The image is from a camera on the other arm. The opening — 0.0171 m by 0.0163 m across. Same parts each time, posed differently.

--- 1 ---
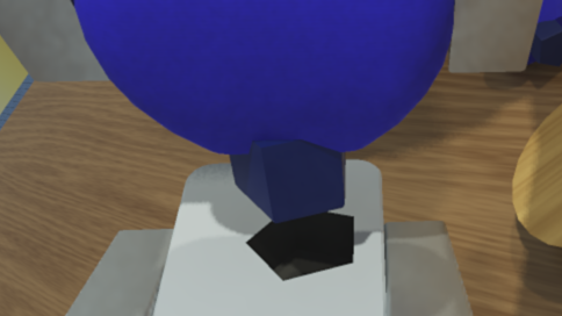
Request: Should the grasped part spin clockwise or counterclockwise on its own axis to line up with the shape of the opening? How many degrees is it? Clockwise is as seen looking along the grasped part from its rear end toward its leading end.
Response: 0°
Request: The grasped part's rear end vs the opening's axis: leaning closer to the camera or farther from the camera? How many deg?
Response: 0°

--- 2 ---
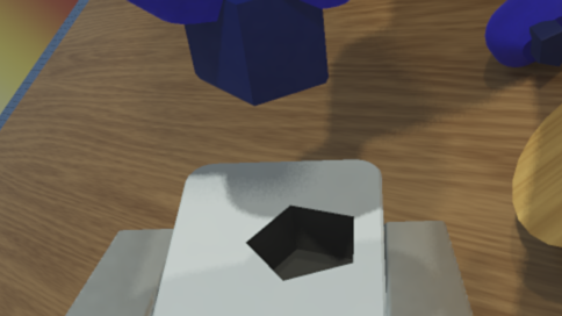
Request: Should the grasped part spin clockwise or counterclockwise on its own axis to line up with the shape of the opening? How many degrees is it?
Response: Clockwise, 13°
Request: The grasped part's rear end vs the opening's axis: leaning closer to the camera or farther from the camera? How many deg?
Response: 0°

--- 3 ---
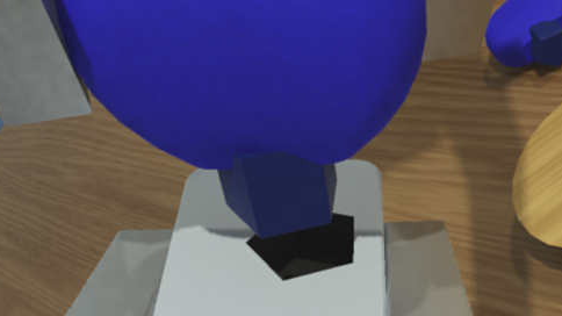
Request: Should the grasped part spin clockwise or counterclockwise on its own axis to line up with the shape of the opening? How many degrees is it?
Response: Counterclockwise, 3°
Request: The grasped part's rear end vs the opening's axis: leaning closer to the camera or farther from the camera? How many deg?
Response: Farther, 6°

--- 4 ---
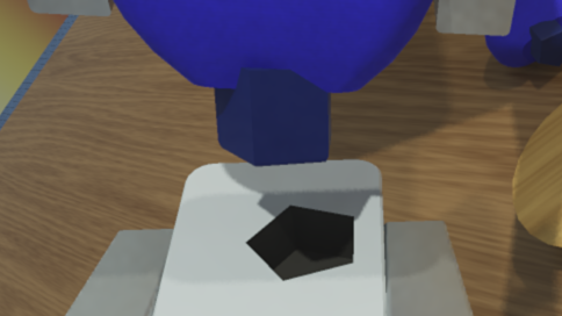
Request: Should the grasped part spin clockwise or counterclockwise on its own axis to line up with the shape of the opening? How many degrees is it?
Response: 0°
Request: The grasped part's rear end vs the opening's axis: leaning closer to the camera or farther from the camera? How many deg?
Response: Farther, 17°

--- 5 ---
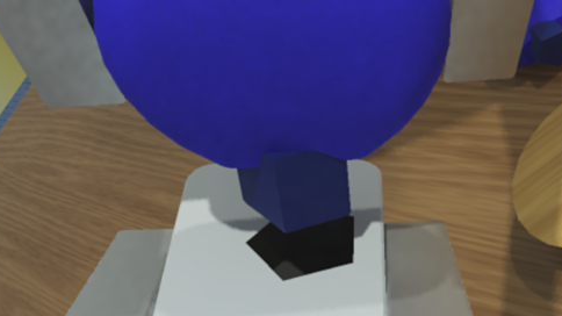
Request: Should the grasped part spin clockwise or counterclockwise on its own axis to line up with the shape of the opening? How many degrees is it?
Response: Clockwise, 5°
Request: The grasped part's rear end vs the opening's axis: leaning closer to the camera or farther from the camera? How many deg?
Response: Farther, 3°

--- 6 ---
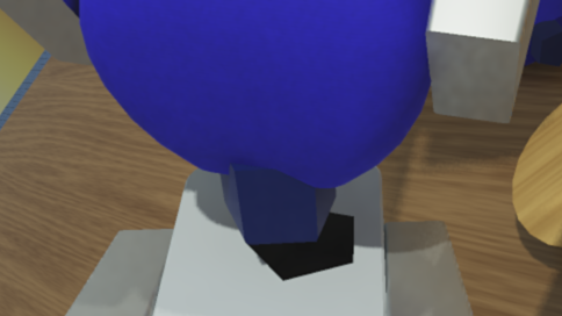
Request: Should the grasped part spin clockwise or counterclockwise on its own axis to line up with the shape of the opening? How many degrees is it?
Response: Counterclockwise, 13°
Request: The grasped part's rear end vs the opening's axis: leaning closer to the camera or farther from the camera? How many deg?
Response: Farther, 2°
